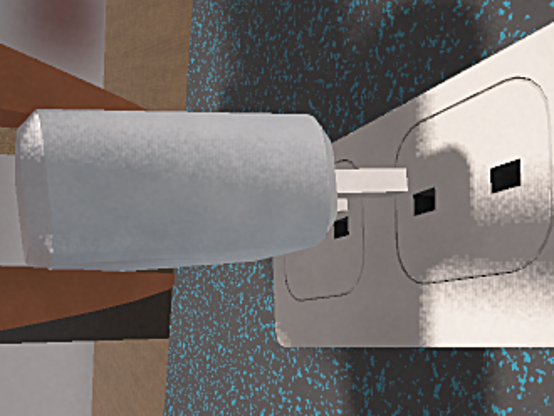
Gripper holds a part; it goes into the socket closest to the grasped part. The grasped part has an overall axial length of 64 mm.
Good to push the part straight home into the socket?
No. Swing the part's back end 5.8 deg up in the image and 2.6 deg closer to the camera, pivoting on its leading end. Shift the part 2.3 mm up in the image and 11.6 mm closer to the camera. Then push it straight in.
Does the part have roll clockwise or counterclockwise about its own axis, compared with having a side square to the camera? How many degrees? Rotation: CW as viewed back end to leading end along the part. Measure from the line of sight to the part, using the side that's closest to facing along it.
counterclockwise, 9.2 deg
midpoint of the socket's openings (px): [461, 190]
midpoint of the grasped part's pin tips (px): [368, 194]
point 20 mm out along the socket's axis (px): [374, 182]
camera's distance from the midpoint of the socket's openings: 12.9 cm
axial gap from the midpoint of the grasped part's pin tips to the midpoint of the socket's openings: 13.2 mm
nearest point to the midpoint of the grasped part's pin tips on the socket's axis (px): [405, 185]
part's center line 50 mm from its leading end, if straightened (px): [111, 172]
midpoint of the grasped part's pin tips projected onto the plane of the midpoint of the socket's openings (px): [421, 198]
